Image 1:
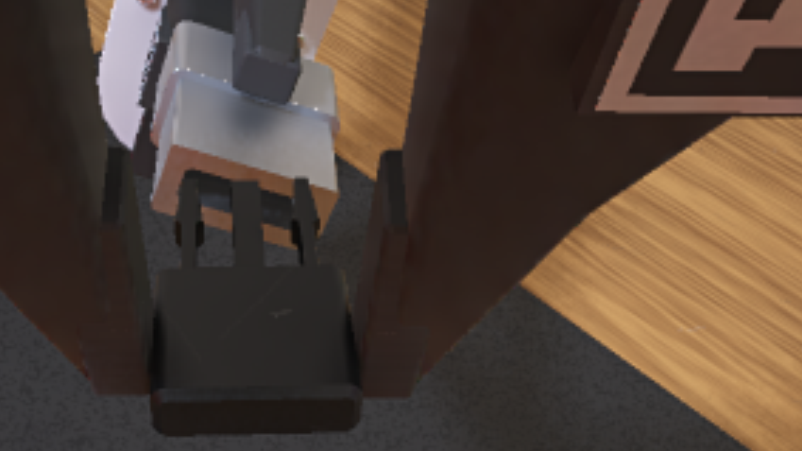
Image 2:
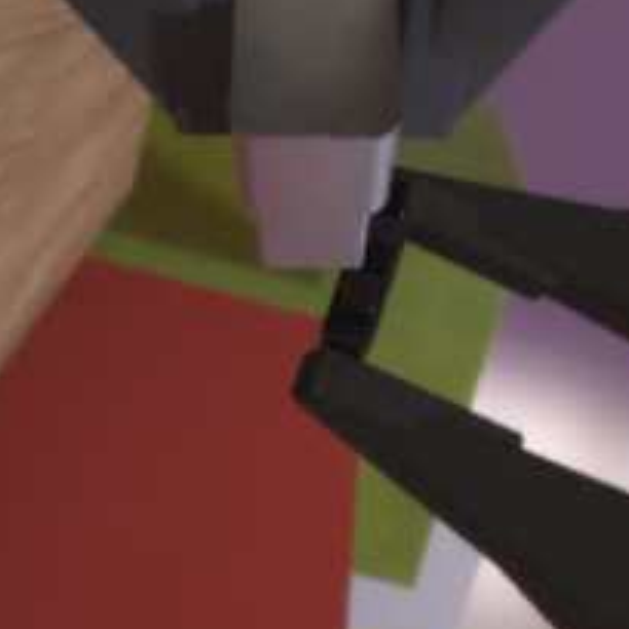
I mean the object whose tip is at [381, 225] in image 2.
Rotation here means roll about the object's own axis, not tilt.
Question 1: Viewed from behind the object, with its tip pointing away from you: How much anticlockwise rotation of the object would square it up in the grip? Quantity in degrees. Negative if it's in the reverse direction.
0
